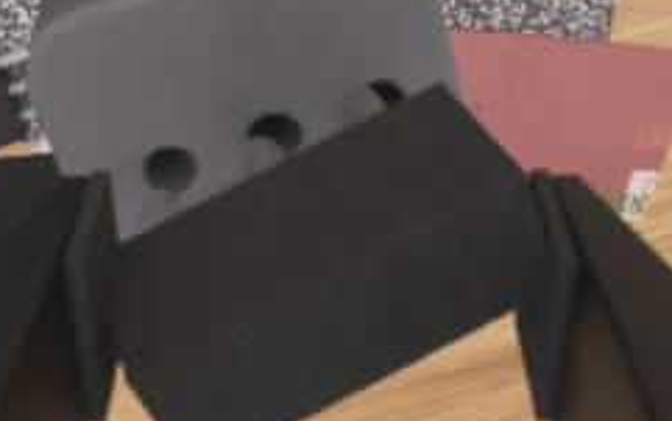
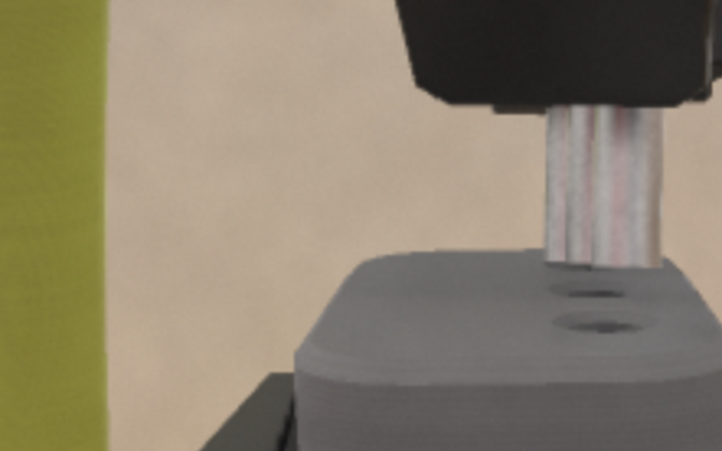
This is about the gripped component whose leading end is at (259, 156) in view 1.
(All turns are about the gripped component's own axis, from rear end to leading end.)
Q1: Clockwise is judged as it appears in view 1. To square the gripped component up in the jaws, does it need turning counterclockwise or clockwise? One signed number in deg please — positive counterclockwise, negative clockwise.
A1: -21
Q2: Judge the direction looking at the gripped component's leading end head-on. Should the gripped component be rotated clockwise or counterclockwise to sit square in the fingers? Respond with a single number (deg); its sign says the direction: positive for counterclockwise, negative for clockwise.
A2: 21
